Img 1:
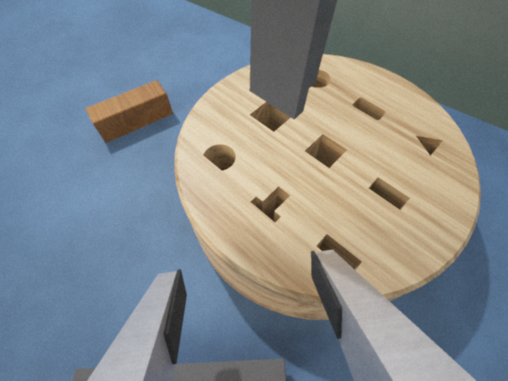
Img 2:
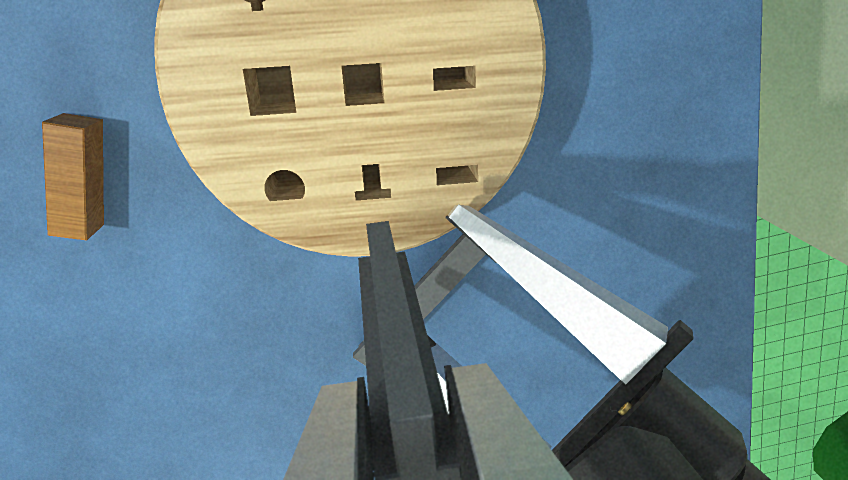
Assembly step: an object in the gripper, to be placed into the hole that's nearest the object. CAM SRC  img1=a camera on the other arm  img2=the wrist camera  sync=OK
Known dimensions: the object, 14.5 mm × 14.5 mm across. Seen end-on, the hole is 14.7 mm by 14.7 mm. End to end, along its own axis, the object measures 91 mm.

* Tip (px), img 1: (288, 91)
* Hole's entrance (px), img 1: (273, 201)
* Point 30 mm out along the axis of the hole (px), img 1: (278, 161)
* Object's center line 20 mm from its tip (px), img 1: (301, 14)
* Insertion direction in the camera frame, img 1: [0.00, 0.50, 0.87]
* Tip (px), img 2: (380, 243)
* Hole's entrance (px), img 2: (372, 182)
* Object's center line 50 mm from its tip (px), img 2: (394, 327)
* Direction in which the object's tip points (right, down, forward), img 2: [-0.13, -0.37, 0.92]
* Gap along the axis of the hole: 62.3 mm
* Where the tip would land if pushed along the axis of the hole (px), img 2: (374, 182)
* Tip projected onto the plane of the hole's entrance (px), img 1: (274, 203)
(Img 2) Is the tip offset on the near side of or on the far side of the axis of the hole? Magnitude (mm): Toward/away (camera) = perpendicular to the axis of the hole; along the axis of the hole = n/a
Far side, 0.4 mm
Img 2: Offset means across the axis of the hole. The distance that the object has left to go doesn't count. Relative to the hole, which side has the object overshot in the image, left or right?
Right
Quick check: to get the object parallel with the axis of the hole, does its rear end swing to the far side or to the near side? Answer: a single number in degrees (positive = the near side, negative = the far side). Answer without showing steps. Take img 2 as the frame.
-1.0
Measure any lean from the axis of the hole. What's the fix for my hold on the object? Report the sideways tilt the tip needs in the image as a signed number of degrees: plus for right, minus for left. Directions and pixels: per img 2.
1.7°
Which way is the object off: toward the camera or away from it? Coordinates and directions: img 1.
Toward the camera, 0.9 mm.
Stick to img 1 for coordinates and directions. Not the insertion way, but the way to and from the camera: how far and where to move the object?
0.9 mm farther from the camera
